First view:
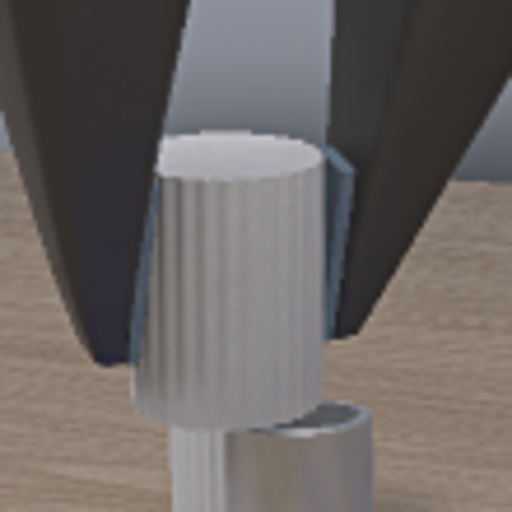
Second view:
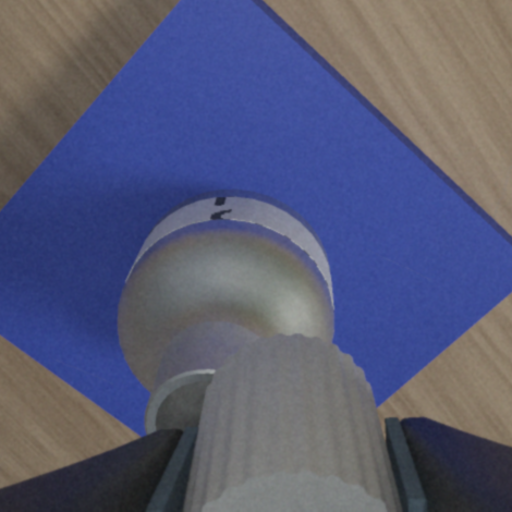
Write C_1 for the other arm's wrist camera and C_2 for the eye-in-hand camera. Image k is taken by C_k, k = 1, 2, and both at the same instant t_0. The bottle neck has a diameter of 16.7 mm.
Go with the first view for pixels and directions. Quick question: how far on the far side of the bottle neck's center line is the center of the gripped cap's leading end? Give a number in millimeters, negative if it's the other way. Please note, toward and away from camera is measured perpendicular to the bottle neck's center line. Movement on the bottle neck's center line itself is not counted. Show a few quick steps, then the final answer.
The first view: leading end at x=226, y=398, bottle neck at x=299, y=415
The second view: leading end at x=289, y=412, bottle neck at x=208, y=426
Let g be the gap along the axis, d the offset away from the first view's camera, and s the offset to the right in the first view
s ≈ -8.0 mm
In the first view it looks 2.1 mm out along the axis: 0.98 g + 0.22 d = 2.1
In the second view it looks -3.0 mm out along the axis: 0.62 g + 0.77 d - 0.14 s = -3.0
Solving: g = 4.1 mm, d = -8.6 mm
So: -8.6
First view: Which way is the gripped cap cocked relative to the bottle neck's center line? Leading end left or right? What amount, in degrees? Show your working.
Leading end at x=226, y=398
20 mm back along its center line: x=226, y=224
If it were straight, that would be at x=223, y=219
The difference has a component of 3.0 px right
At about 9.27 px/mm, that's 3.0 / 9.27 = 0.3 mm
Its back end leans asin(0.3 / 20) = 1° that way, so its leading end points left
So: 1° left
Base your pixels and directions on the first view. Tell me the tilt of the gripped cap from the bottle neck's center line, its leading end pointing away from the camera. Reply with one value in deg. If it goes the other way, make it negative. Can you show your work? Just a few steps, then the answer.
If it were straight, the gripped cap would be seen about 78° from end-on
It's seen about 70° from end-on
Its back end leans 78 - 70 = 8° closer to the camera, so its leading end points farther from the camera
So: 8
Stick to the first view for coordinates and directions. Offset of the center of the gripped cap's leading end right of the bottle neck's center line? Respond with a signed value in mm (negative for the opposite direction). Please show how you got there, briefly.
Leading end at x=226, y=398, bottle neck at x=299, y=415
Gap along the axis ≈ 4.1 mm
Pushed straight on, it lands at x=227, y=434
Its miss has a component of 72.4 px left
Scale that way ≈ 8.99 px/mm
Offset = 72.4 / 8.99 = 8.1 mm
So: -8.1
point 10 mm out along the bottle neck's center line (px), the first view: x=298, y=328
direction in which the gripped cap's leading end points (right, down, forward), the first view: [-0.03, 0.98, 0.22]
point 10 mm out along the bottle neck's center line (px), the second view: x=198, y=480
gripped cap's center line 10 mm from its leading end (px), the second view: x=290, y=460
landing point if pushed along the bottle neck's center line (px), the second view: x=289, y=392
